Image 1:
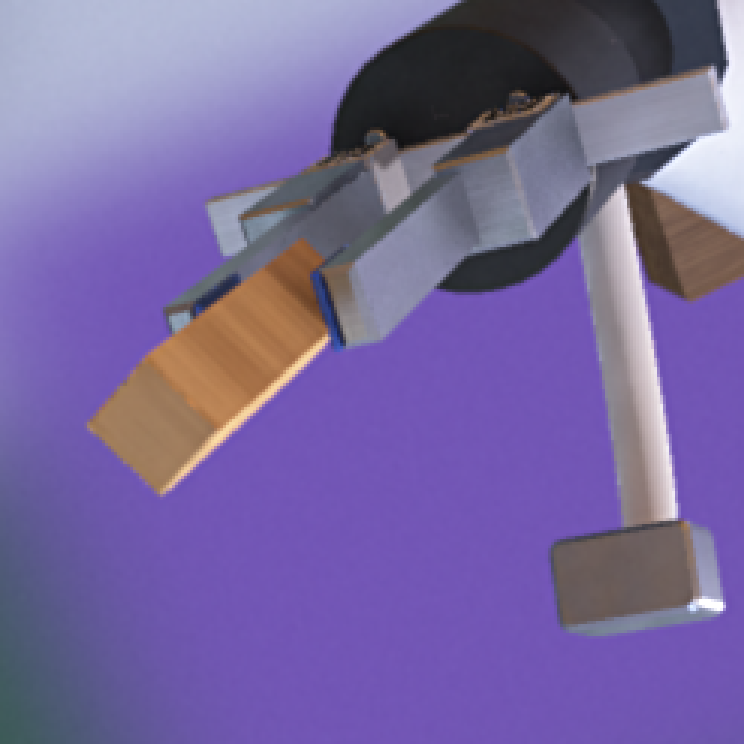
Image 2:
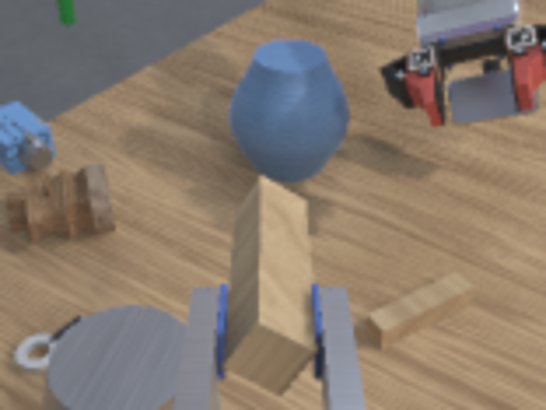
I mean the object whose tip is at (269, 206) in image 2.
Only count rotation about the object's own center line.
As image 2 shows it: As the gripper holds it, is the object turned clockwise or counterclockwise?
clockwise
